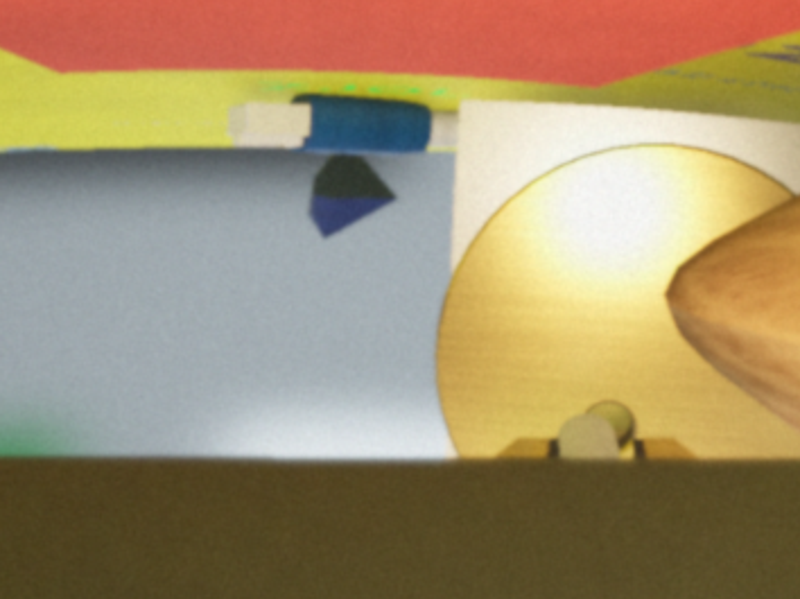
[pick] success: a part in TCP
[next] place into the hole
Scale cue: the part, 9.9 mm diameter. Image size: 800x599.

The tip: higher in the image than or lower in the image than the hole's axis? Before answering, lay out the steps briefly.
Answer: Tip at (585, 441), hole at (608, 428)
Gap along the axis ≈ 42.8 mm
Pushed straight in, it lands at (583, 390)
Its miss has a component of 38.1 px up in the image
Scale that way ≈ 4.7 px/mm
Offset = 38.1 / 4.7 = 8.1 mm
Answer: Higher
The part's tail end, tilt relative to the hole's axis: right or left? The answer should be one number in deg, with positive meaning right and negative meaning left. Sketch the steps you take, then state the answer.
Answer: Tip at (585, 441)
10 mm back along its center line: (588, 461)
If it were straight, that would be at (586, 457)
The difference has a component of 2.1 px right
At about 6.42 px/mm, that's 2.1 / 6.42 = 0.3 mm
Its tail end leans asin(0.3 / 10) = 2° that way, so its tip points left
Answer: 2
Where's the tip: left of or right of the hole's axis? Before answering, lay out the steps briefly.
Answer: Tip at (585, 441), hole at (608, 428)
Gap along the axis ≈ 42.8 mm
Pushed straight in, it lands at (583, 390)
Its miss has a component of 24.8 px left
Scale that way ≈ 4.81 px/mm
Offset = 24.8 / 4.81 = 5.2 mm
Answer: Left
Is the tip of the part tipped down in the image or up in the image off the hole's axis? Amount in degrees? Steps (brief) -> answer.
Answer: Tip at (585, 441)
10 mm back along its center line: (588, 461)
If it were straight, that would be at (586, 457)
The difference has a component of 3.7 px down in the image
At about 6.2 px/mm, that's 3.7 / 6.2 = 0.6 mm
Its tail end leans asin(0.6 / 10) = 3° that way, so its tip points up in the image
Answer: Up, 3°
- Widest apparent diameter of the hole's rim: 51 px
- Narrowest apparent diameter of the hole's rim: 50 px
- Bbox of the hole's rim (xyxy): [583, 403, 634, 453]
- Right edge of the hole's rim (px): (634, 428)
